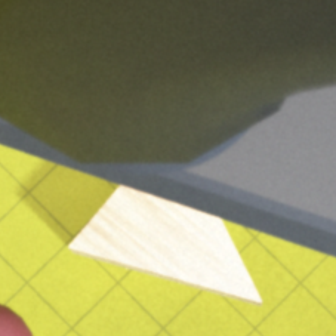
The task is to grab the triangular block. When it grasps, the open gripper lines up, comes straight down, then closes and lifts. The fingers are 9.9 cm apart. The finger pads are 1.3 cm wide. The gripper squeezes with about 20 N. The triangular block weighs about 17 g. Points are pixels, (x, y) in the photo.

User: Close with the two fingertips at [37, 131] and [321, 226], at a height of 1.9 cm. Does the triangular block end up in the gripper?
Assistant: No.
